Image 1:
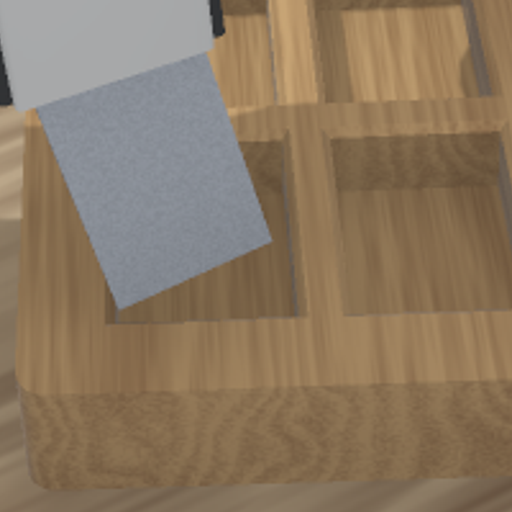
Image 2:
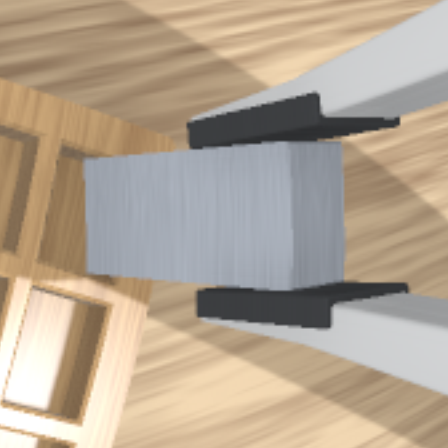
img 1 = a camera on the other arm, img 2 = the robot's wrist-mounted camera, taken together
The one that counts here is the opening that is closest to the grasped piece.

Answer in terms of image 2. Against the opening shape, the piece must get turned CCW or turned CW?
CW
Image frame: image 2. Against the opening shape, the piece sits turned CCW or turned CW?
CCW
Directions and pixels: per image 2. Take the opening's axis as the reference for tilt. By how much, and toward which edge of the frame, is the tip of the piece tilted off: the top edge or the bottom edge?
5° toward the top edge
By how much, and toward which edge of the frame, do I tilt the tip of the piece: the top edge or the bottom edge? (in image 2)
5° toward the bottom edge
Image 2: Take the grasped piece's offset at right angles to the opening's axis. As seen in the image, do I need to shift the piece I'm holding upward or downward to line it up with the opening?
upward
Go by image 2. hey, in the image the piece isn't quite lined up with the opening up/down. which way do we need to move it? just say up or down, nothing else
up
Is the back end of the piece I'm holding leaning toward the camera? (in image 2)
No.
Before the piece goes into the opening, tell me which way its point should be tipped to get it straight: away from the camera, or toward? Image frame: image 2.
Away
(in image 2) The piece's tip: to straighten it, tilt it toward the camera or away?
Away, by 11°.
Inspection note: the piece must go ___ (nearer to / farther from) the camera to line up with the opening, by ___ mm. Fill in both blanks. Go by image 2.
Nearer to, 4.1 mm
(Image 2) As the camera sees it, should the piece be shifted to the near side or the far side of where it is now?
the near side
